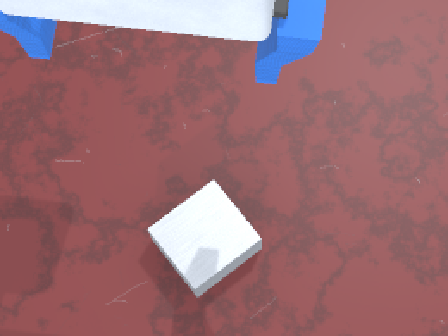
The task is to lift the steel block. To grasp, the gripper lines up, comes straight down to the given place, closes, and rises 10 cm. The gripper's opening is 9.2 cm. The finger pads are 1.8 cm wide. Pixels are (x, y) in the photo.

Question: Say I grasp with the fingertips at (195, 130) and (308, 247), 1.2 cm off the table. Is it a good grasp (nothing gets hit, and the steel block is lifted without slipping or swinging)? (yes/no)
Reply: no
